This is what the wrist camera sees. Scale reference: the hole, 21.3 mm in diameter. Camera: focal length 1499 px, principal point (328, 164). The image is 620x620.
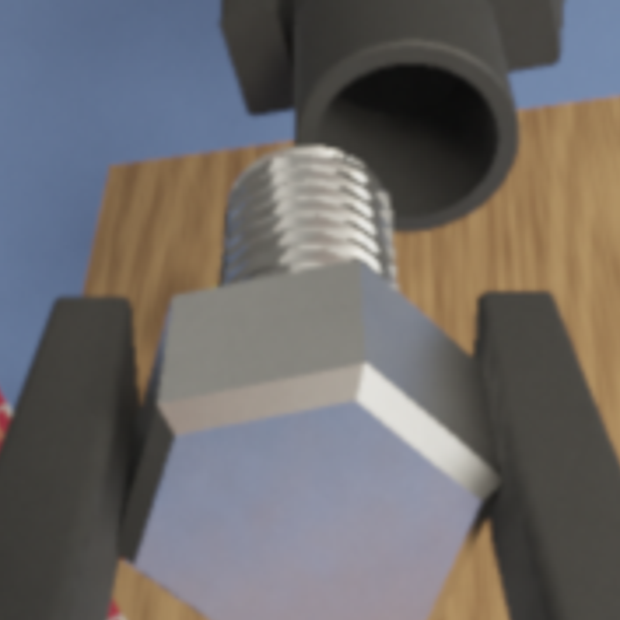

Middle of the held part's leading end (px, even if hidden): (307, 213)
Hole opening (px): (407, 142)
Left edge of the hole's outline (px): (315, 148)
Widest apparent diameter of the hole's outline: 184 px
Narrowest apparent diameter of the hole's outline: 154 px
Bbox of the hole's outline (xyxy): [316, 63, 498, 217]
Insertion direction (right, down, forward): [-0.02, -0.54, 0.84]
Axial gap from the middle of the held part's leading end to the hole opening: 1.4 mm
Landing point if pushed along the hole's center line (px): (307, 206)
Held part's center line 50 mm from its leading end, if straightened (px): (312, 531)
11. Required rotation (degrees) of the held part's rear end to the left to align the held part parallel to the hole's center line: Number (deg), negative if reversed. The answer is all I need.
0
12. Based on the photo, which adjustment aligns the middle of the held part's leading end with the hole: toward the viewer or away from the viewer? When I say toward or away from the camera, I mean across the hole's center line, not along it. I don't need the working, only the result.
Toward
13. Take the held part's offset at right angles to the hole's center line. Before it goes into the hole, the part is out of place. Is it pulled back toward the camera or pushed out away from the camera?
Pushed out
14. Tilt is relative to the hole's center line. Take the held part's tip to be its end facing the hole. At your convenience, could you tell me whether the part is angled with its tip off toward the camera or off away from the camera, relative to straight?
Away
